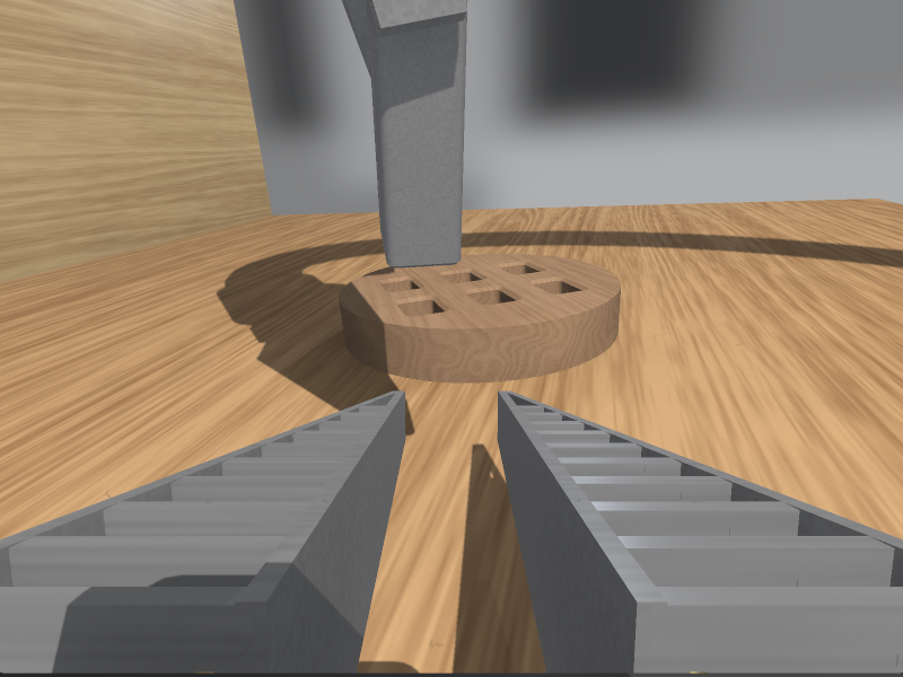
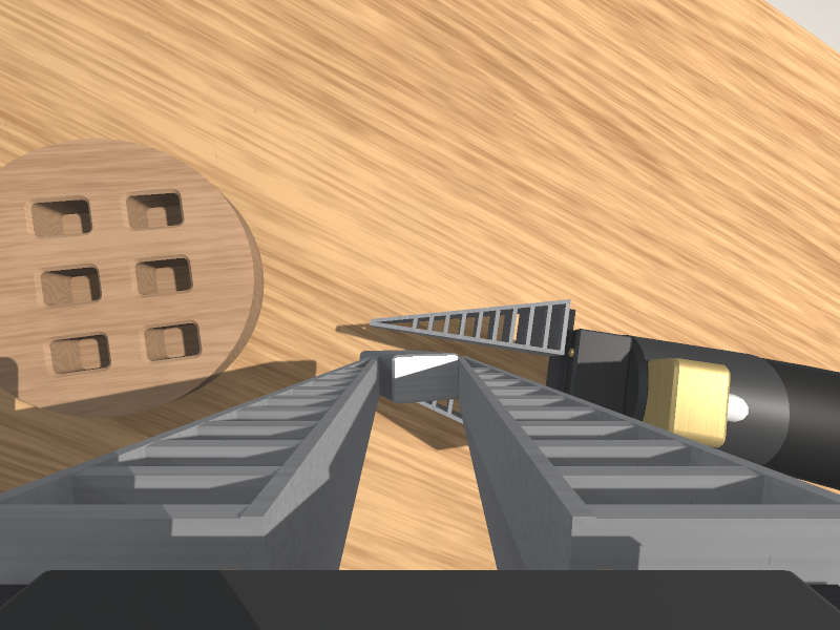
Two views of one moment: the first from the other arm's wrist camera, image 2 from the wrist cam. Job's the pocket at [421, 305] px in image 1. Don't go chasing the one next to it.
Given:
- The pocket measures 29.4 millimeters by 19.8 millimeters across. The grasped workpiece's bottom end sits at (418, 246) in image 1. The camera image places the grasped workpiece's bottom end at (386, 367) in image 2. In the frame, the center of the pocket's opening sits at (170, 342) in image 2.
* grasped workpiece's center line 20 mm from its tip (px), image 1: (416, 167)
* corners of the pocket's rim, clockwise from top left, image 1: (396, 300), (431, 295), (447, 310), (409, 315)
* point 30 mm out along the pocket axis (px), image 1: (416, 248)
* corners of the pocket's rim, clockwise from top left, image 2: (141, 329), (194, 322), (199, 354), (146, 362)
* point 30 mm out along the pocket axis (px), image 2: (143, 344)
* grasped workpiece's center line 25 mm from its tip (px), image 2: (401, 371)
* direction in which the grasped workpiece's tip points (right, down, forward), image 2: [-0.36, 0.06, 0.93]
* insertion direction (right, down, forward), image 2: [-0.16, 0.02, 0.99]
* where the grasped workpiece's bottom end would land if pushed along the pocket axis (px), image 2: (379, 358)
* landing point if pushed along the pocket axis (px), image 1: (432, 427)

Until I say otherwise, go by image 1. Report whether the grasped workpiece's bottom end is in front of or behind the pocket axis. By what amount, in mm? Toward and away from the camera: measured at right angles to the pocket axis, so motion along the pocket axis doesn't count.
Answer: 125.1 mm in front

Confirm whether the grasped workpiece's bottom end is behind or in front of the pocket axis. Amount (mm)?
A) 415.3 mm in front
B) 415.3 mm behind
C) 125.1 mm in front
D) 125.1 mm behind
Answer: C

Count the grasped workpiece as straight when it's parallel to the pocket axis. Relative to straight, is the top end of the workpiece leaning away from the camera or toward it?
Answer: It leans 11 degrees toward the camera.

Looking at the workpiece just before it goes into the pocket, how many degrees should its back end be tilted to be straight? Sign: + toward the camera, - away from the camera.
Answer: -11°

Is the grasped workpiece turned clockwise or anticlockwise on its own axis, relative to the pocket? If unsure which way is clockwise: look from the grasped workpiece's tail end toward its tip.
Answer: clockwise

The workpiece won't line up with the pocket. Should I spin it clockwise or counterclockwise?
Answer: Spin it 8° counterclockwise.

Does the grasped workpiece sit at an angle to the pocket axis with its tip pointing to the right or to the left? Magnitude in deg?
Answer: 3° left

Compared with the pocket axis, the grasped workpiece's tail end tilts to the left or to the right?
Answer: right

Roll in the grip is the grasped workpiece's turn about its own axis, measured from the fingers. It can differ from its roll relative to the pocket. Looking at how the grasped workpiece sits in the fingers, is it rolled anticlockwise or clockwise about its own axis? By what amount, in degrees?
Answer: 1° anticlockwise
